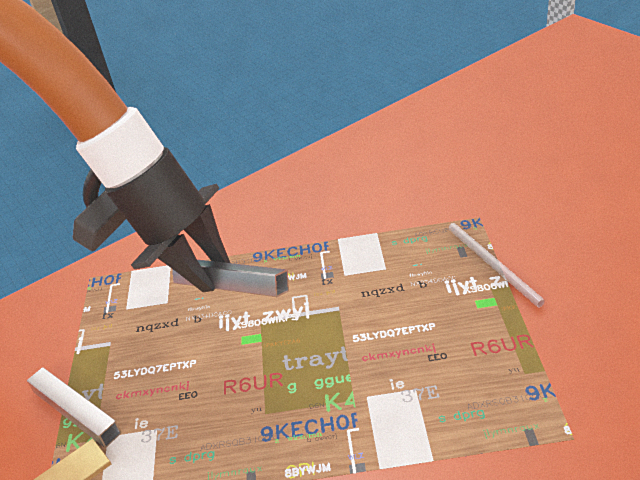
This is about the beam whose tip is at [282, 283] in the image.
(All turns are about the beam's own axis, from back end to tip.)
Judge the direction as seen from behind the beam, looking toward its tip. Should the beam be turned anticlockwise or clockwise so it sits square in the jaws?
Clockwise

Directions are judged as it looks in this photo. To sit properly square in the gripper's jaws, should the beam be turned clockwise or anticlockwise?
Anticlockwise

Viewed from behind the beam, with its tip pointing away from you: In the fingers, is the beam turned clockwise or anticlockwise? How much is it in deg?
Anticlockwise, 27°
